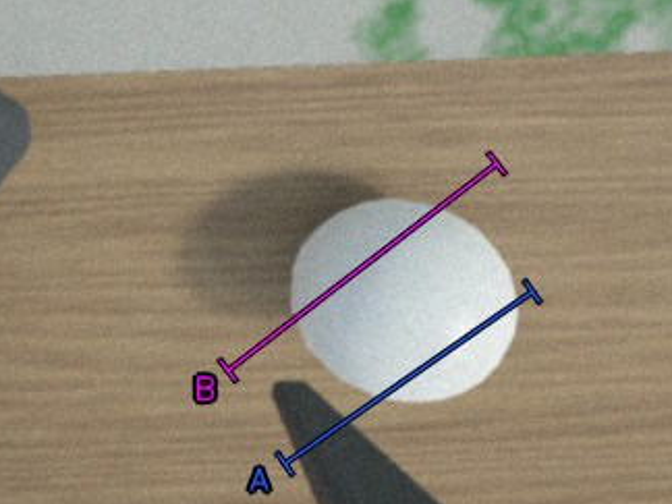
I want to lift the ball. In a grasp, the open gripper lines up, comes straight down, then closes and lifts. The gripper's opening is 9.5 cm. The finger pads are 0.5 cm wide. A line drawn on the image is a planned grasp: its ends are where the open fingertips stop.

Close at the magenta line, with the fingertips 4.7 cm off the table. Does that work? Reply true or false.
false
